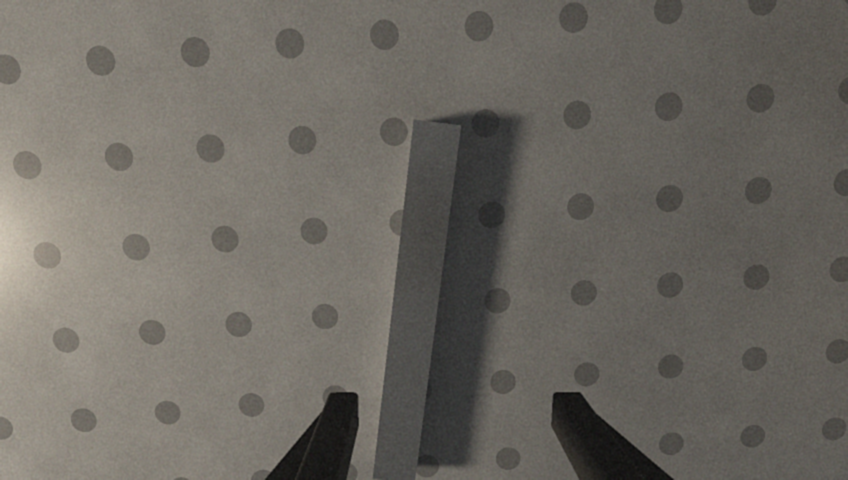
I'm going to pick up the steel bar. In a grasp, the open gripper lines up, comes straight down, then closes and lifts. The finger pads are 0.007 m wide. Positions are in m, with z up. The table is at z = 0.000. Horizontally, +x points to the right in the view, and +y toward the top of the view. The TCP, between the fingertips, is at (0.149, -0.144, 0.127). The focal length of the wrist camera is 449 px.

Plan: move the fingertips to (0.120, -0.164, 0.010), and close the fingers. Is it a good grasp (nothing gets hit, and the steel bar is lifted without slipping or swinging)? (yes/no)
no
